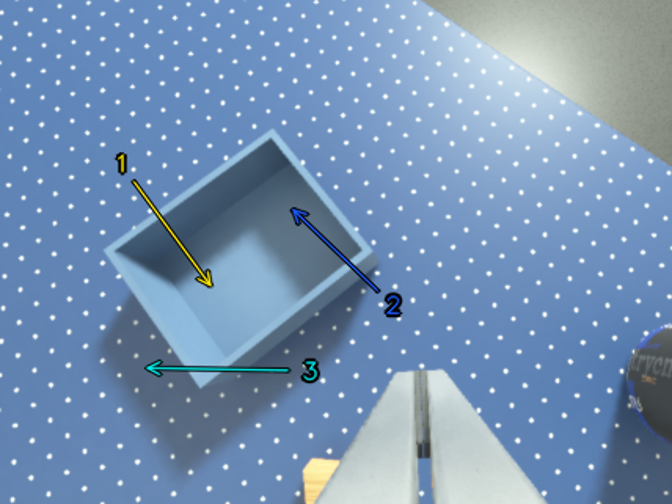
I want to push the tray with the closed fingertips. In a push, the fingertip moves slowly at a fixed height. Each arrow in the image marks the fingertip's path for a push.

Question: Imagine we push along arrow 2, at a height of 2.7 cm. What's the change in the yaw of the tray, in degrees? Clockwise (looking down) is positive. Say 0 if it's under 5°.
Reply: -30
